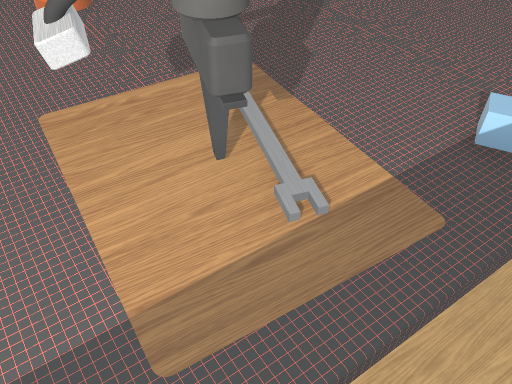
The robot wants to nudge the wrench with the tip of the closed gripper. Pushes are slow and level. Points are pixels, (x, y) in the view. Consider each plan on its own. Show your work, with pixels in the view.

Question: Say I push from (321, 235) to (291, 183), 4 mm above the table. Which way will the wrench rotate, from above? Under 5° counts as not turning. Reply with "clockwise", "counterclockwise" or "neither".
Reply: Center of mass: (273, 151)
The line of the push goes through the center of mass.
That leaves almost no lever to turn it.
Answer: neither

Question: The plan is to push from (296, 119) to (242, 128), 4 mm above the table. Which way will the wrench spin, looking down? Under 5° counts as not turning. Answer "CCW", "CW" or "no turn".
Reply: Center of mass: (273, 151)
Looking along the push, its line passes 47 mm right of the center of mass.
Pushing on the right turns it counterclockwise.
Answer: CCW

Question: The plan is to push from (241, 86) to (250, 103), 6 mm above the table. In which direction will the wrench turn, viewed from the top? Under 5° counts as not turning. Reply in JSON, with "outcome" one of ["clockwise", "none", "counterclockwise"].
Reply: Center of mass: (273, 151)
Looking along the push, its line passes 1 mm left of the center of mass.
That leaves almost no lever to turn it.
Answer: {"outcome": "none"}

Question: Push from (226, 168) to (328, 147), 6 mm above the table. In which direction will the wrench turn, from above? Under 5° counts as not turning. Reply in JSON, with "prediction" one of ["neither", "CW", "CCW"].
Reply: Center of mass: (273, 151)
Looking along the push, its line passes 12 mm right of the center of mass.
Pushing on the right turns it counterclockwise.
Answer: {"prediction": "CCW"}

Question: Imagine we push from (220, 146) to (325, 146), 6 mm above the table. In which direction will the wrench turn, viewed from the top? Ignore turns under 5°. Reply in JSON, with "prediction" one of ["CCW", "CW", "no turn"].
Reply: Center of mass: (273, 151)
Looking along the push, its line passes 7 mm left of the center of mass.
Pushing on the left turns it clockwise.
Answer: {"prediction": "CW"}
